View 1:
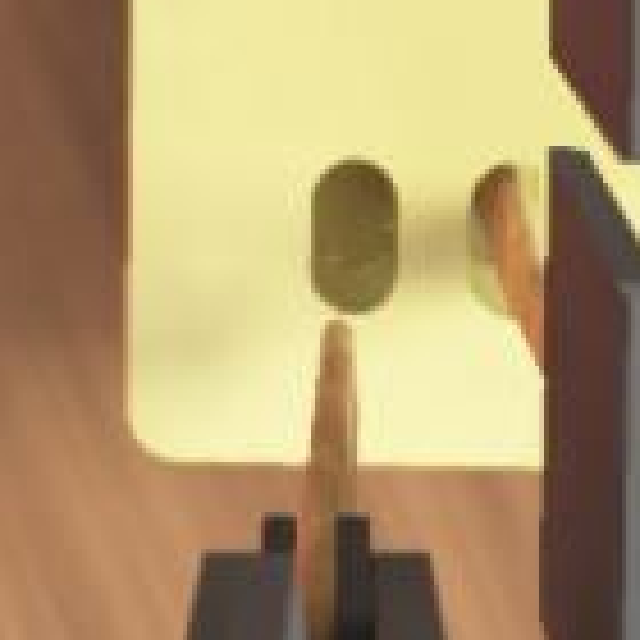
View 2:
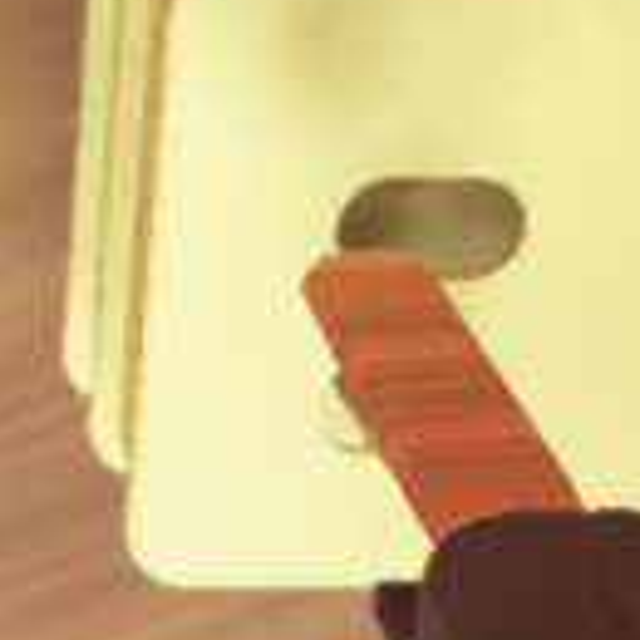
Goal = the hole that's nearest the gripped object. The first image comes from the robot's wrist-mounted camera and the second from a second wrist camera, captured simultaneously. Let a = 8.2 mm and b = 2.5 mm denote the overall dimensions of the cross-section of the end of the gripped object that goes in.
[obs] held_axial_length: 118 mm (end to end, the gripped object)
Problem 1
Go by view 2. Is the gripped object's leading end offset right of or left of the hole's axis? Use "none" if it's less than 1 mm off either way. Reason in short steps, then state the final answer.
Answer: Leading end at (354, 262), hole at (431, 229)
Gap along the axis ≈ 9.3 mm
Pushed straight in, it lands at (323, 216)
Its miss has a component of 109.8 px left
Scale that way ≈ 14.82 px/mm
Offset = 109.8 / 14.82 = 7.4 mm
=> left
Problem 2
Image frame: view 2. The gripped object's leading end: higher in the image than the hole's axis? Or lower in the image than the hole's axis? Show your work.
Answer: Leading end at (354, 262), hole at (431, 229)
Gap along the axis ≈ 9.3 mm
Pushed straight in, it lands at (323, 216)
Its miss has a component of 13.6 px up in the image
Scale that way ≈ 14.3 px/mm
Offset = 13.6 / 14.3 = 1.0 mm
=> higher
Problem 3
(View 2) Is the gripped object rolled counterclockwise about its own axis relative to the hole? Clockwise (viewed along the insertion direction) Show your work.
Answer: Across its leading end, its midline runs from (315, 265) to (393, 258)
Matched to the hole, that would run from (315, 261) to (392, 263)
So it's rolled about 7° counterclockwise
=> yes
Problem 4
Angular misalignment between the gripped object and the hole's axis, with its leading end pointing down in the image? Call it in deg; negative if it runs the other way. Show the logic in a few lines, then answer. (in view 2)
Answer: Leading end at (354, 262)
30 mm back along its center line: (455, 435)
If it were straight, that would be at (480, 448)
The difference has a component of 13.6 px up in the image
At about 17.32 px/mm, that's 13.6 / 17.32 = 0.8 mm
Its rear end leans asin(0.8 / 30) = 2° that way, so its leading end points down in the image
=> 2
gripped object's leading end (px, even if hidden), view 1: (342, 356)
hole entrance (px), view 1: (354, 237)
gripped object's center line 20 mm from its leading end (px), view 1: (335, 442)
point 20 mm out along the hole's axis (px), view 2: (514, 335)
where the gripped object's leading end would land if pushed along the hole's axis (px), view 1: (342, 327)
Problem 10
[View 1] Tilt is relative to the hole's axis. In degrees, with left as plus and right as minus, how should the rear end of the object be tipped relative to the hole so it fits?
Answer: -2°
